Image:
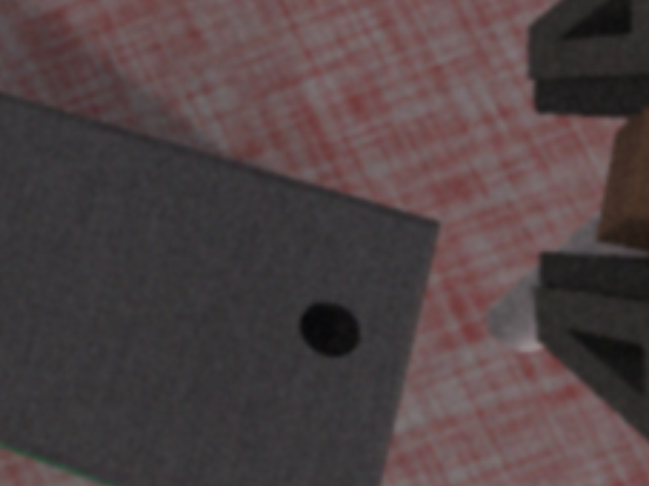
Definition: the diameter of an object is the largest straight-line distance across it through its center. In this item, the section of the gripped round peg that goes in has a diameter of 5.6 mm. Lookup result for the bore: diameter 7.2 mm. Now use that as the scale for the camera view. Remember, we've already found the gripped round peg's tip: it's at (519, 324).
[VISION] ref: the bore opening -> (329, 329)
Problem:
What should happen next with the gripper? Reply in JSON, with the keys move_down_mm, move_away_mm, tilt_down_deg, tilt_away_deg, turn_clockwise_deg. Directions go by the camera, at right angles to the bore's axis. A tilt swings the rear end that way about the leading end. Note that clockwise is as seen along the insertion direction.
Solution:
{"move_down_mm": 1.7, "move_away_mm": -4.1, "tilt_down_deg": 9, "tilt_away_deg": 18, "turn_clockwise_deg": 0}

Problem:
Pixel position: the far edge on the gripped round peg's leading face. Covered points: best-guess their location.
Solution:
(553, 324)

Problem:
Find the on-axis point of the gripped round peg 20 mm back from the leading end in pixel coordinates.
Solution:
(562, 292)

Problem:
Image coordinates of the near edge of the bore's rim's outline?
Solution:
(299, 327)

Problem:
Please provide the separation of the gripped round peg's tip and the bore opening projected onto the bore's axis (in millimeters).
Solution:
33.3 mm

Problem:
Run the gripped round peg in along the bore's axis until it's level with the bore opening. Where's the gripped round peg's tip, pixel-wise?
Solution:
(363, 317)

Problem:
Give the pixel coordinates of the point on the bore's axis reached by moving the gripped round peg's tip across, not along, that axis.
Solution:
(477, 339)
